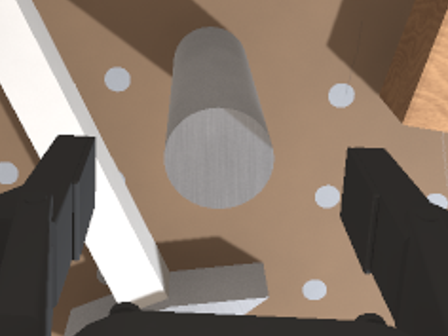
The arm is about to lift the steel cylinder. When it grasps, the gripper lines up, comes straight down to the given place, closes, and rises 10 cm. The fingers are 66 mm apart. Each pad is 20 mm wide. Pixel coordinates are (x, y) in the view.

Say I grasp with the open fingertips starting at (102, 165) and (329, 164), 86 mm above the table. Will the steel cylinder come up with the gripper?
Yes
